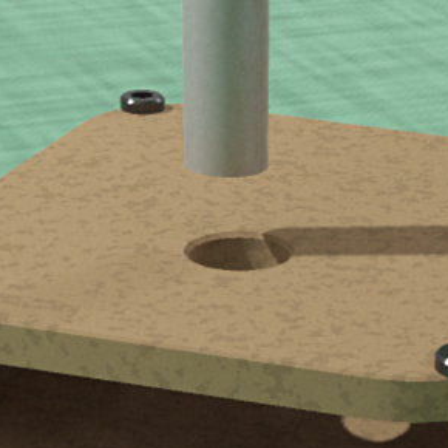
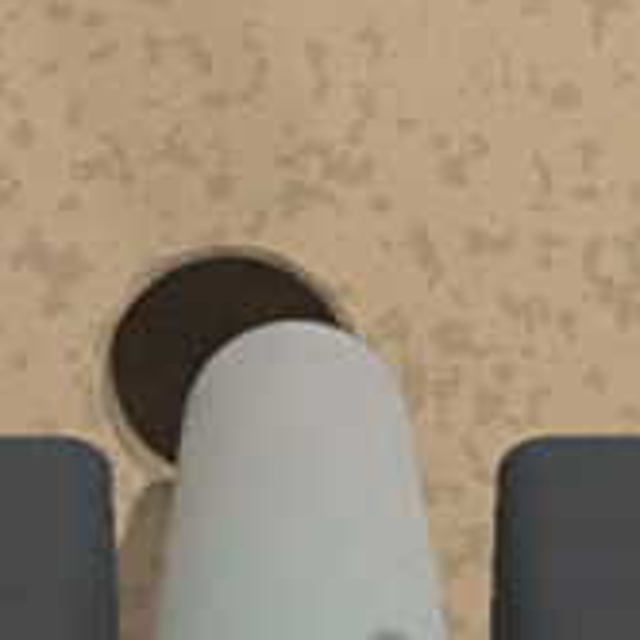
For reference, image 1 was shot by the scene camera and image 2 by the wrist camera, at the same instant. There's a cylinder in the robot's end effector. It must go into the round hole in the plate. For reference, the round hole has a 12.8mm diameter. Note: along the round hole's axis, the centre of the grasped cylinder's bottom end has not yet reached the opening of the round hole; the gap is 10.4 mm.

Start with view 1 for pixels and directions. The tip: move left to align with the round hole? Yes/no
no
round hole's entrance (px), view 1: (239, 250)
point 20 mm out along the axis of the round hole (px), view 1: (235, 98)
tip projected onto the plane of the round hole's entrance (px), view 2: (296, 384)
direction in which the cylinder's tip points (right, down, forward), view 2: [-0.01, 0.02, 1.00]
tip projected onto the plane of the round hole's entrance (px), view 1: (228, 241)
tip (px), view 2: (296, 435)
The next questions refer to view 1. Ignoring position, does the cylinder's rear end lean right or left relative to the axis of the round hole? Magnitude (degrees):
2 degrees right
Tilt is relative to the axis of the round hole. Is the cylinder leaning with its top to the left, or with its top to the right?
Top to the right
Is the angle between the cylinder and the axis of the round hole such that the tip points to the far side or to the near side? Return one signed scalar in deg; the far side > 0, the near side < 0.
-1
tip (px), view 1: (226, 164)
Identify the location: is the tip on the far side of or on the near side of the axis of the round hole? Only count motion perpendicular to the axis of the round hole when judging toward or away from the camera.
far side
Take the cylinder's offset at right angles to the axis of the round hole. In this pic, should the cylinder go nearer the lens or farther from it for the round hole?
Nearer
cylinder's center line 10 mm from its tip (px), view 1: (226, 86)
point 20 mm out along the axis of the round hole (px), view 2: (213, 490)
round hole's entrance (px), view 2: (227, 383)
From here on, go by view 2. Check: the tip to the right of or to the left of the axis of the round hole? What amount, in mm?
3 mm right
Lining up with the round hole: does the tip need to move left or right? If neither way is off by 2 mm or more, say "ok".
left
